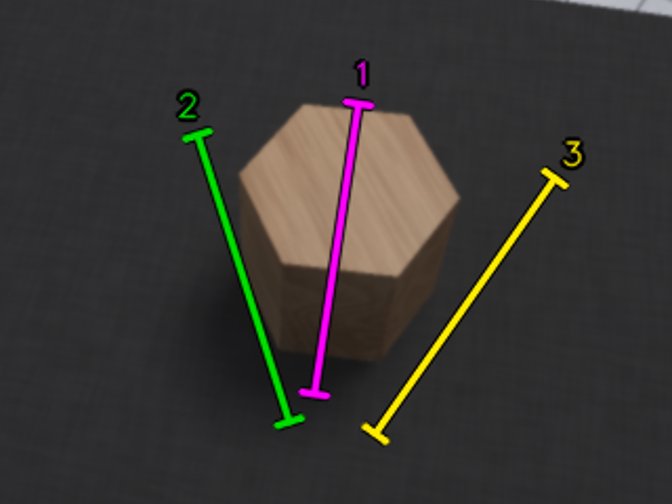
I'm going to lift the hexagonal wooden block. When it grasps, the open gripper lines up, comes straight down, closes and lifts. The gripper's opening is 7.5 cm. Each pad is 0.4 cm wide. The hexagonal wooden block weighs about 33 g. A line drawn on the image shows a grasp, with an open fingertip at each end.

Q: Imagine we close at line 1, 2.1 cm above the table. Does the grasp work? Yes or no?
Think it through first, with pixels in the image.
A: Open fingertips: (314, 394) and (358, 103)
Way in: clear.
The fingers overlap it by 2.0 cm from their tips.
Width at the pads: 3.9 cm
Once gripped, the pads press on it head-on.
Weight: about 33 g
Center of mass: (342, 236), 0.1 cm horizontally from the middle of where it's gripped
The pads can hold that.
Answer: Yes
